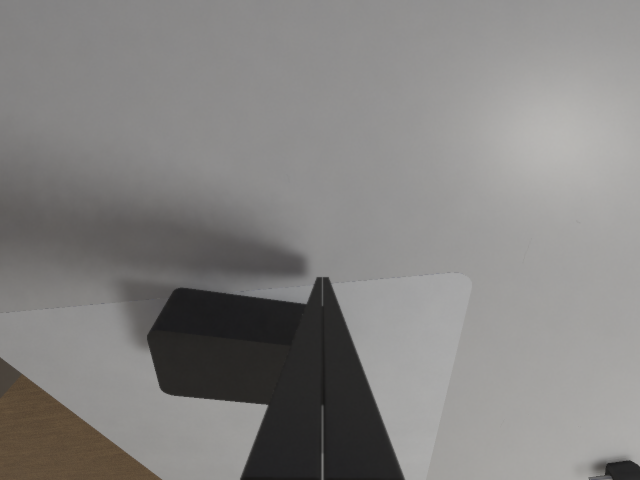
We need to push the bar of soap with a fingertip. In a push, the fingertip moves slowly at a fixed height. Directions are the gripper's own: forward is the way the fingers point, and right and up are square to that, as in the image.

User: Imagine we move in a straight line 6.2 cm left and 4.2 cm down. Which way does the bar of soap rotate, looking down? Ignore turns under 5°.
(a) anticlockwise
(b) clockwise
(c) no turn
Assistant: a

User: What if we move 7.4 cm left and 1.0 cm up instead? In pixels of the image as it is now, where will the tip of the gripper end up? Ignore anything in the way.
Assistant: (152, 267)

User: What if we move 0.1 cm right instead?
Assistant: (324, 285)
